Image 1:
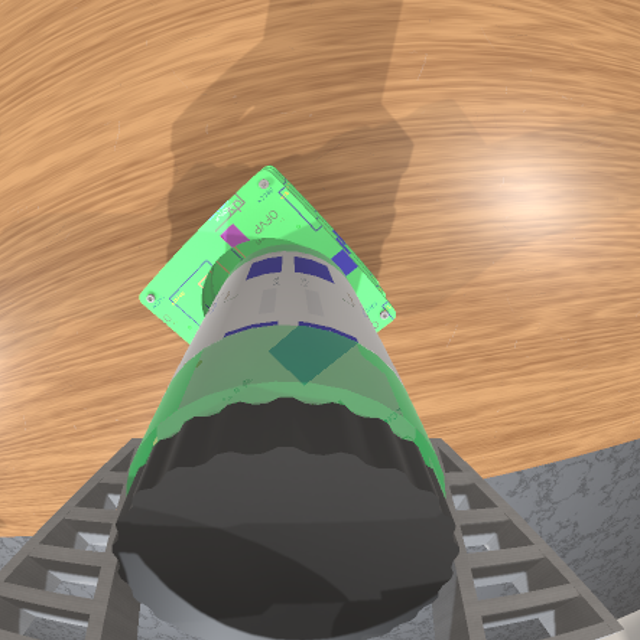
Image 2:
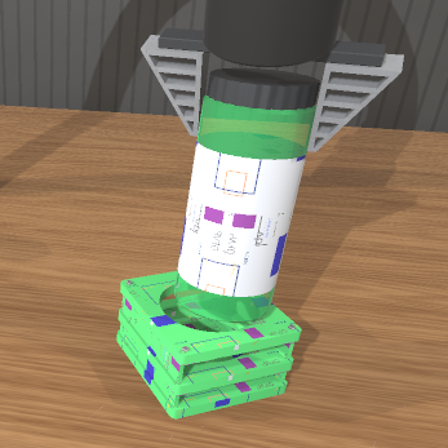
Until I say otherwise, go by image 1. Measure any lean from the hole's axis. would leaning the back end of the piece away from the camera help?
yes
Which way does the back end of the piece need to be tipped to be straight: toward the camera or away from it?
The back end needs to be tipped away from the camera.
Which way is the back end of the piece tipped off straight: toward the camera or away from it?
The back end is tipped toward the camera.
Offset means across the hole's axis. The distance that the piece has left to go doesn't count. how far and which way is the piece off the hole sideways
8.6 mm right
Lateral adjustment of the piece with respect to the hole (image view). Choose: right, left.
Left
